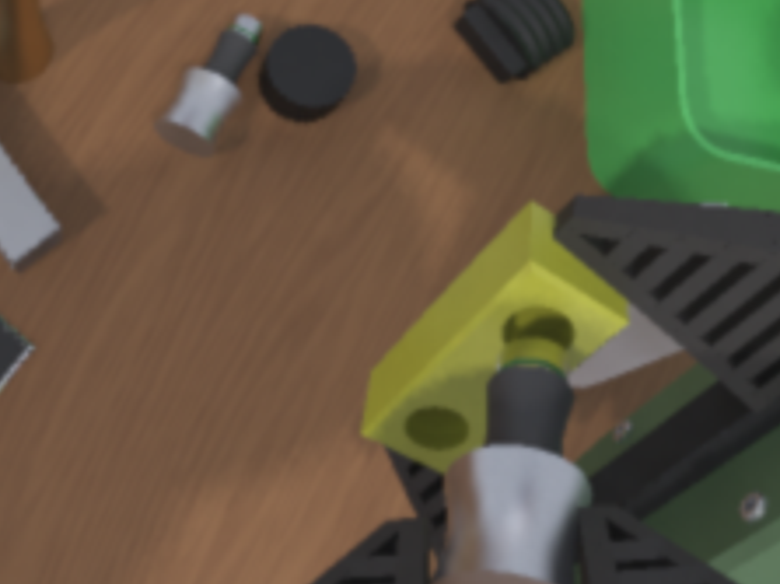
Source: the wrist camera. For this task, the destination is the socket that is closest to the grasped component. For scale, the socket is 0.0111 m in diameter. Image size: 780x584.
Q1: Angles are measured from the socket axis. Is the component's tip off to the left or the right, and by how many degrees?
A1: The right, 5°
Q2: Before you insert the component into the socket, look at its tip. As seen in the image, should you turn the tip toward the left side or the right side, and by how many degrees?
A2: The left side, 5 degrees
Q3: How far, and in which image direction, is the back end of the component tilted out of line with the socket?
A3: 5° to the left
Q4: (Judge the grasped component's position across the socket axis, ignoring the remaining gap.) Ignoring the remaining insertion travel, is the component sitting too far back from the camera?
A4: Yes.
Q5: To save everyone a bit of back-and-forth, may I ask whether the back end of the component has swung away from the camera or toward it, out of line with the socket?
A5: Away
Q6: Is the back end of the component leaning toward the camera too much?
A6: No
